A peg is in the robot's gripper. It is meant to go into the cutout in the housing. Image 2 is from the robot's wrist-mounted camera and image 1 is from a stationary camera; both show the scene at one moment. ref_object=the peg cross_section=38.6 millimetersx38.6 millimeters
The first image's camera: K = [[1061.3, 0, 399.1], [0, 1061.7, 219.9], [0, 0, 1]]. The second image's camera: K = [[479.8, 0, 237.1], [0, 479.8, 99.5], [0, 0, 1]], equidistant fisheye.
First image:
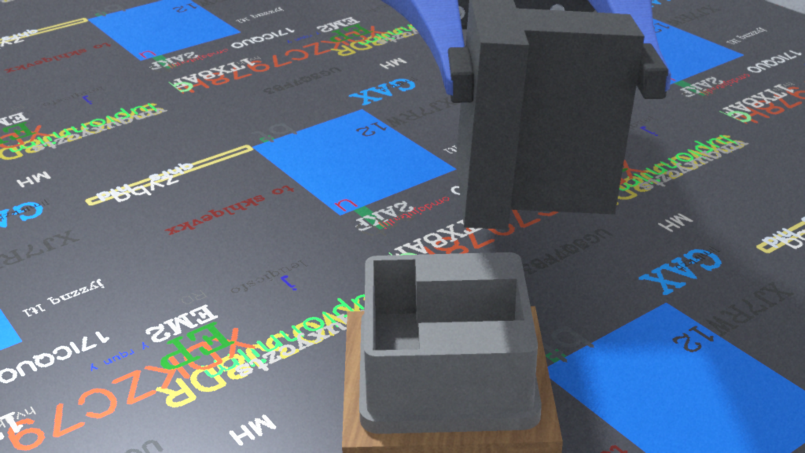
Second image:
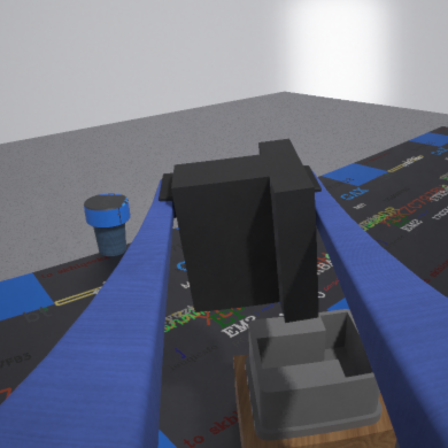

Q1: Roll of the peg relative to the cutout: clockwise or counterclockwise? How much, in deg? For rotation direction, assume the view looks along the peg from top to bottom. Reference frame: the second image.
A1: 0.9° clockwise
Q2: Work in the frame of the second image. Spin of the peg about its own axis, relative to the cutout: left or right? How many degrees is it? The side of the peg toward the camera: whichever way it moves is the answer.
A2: 0.9° left
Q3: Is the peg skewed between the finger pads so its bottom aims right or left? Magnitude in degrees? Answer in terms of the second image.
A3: 4.2° right
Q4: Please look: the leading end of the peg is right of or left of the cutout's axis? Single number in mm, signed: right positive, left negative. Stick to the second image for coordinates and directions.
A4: -22
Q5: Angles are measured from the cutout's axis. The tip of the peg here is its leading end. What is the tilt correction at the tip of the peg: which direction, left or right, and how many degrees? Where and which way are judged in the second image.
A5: Left, 3.3°
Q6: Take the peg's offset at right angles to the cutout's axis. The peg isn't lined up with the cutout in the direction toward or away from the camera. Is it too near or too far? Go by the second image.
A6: Too near
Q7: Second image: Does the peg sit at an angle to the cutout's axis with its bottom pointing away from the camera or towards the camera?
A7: away
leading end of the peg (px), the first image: (534, 195)
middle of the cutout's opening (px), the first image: (446, 300)
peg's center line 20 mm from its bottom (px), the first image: (543, 123)
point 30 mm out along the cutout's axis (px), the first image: (447, 207)
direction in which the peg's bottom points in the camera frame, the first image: [-0.05, 0.88, 0.47]
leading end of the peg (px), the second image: (251, 290)
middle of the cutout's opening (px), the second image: (311, 347)
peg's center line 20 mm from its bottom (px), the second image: (245, 241)
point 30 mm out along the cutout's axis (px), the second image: (314, 282)
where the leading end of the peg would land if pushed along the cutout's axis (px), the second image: (253, 357)
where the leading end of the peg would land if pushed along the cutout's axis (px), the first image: (528, 293)
